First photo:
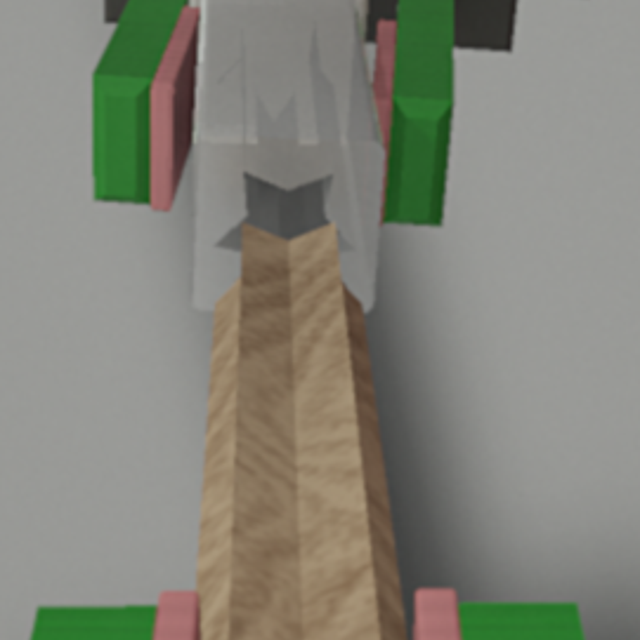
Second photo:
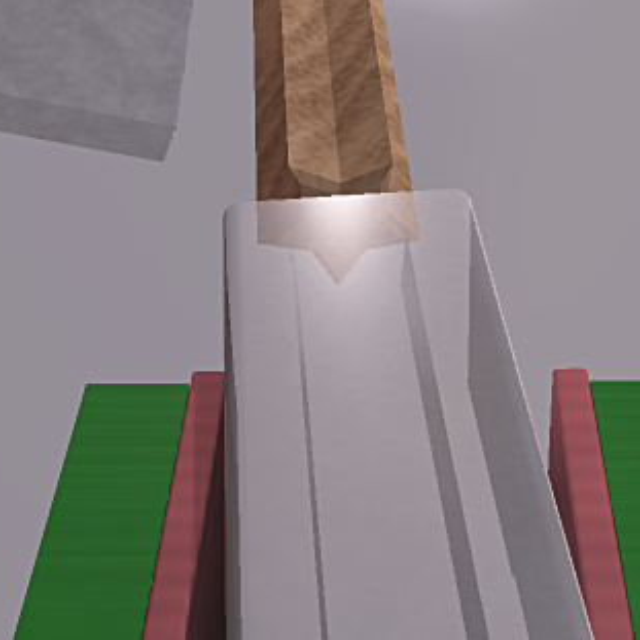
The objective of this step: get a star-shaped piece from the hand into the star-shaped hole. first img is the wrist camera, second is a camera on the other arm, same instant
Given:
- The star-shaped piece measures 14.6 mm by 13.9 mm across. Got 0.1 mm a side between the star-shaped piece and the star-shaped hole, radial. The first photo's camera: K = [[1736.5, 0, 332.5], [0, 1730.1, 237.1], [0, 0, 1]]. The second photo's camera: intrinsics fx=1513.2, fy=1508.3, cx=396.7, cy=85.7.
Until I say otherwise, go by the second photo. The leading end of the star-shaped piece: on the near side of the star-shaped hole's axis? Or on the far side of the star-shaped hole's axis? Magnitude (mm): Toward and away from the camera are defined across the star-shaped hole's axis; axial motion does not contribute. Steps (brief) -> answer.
The second photo: tip at (340, 226), star-shaped hole at (350, 301)
The first photo: tip at (288, 277), star-shaped hole at (285, 227)
Let g be the gap along the axis, d the offset away from the second photo's camera, and s the offset to the right in the second photo
s ≈ 0.0 mm
In the second photo it looks 6.6 mm out along the axis: 0.59 g - 0.81 d = 6.6
In the first photo it looks 5.0 mm out along the axis: 0.45 g + 0.88 d - 0.16 s = 5.0
Solving: g = 11.2 mm, d = 0.0 mm
Answer: 0.0 mm
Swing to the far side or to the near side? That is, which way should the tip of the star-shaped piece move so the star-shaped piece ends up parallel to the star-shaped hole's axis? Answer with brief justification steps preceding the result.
Tip at (340, 226)
30 mm back along its center line: (324, 47)
If it were straight, that would be at (319, 72)
The difference has a component of 25.5 px to the near side
At about 8.45 px/mm, that's 25.5 / 8.45 = 3.0 mm
Its tail end leans asin(3.0 / 30) = 6° that way, so its tip points to the far side
Answer: near side
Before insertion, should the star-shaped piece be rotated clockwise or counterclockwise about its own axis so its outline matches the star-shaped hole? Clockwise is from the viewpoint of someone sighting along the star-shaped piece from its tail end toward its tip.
clockwise
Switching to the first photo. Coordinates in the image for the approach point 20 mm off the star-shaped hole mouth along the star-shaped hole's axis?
(291, 321)
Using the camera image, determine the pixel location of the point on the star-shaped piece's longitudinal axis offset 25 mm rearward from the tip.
(292, 388)
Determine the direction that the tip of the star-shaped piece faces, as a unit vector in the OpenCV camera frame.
[-0.04, -0.36, 0.93]
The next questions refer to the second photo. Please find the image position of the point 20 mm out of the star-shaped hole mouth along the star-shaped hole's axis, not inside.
(333, 176)
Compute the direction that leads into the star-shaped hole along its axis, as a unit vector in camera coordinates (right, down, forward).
[0.11, 0.46, -0.88]
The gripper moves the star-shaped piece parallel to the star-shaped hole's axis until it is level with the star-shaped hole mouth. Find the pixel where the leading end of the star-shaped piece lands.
(350, 301)
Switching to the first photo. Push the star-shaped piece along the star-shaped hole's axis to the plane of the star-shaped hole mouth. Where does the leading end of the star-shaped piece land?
(285, 227)
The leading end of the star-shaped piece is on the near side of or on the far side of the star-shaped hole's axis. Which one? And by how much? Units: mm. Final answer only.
0.0 mm
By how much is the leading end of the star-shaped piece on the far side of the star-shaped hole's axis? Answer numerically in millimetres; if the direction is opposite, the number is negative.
0.0
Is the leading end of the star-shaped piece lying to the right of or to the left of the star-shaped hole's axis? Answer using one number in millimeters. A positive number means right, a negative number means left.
0.0
